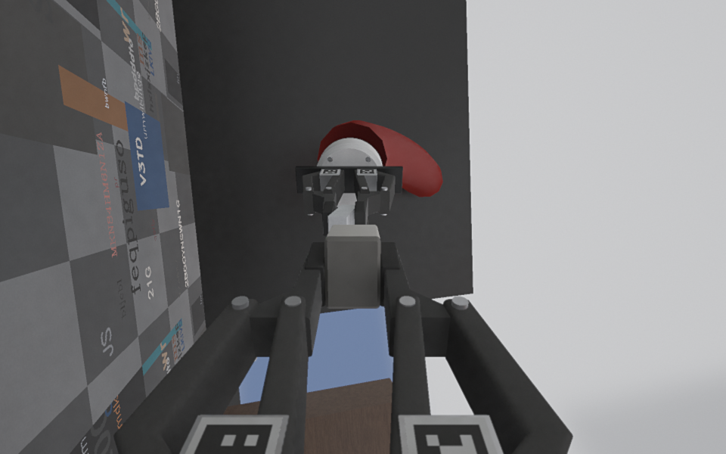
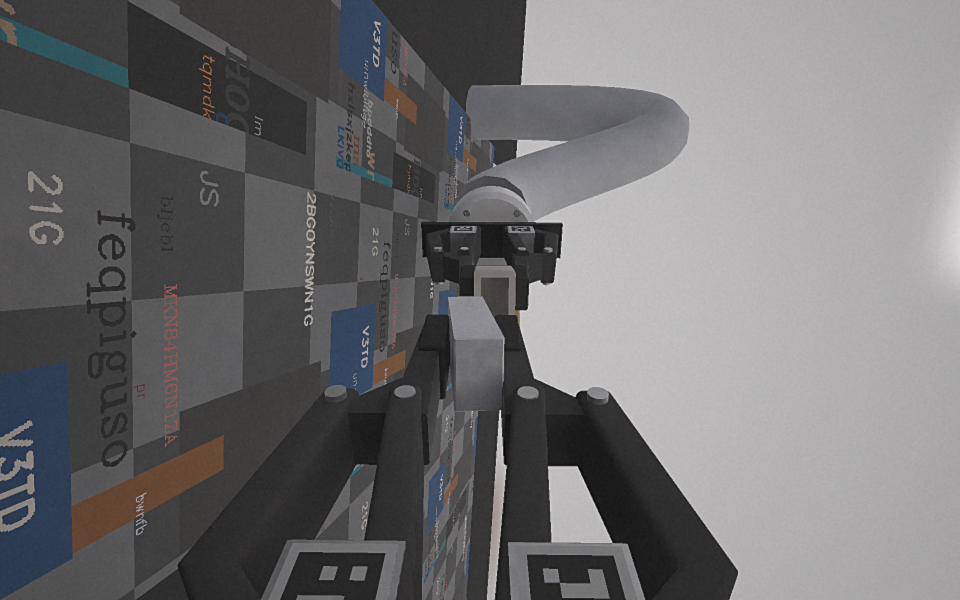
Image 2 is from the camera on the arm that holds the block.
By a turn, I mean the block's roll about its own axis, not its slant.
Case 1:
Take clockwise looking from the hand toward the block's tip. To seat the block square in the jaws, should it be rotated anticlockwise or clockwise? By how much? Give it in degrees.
anticlockwise, 0.1°
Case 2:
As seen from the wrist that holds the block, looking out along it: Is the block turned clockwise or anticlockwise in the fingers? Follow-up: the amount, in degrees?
clockwise, 0.1°
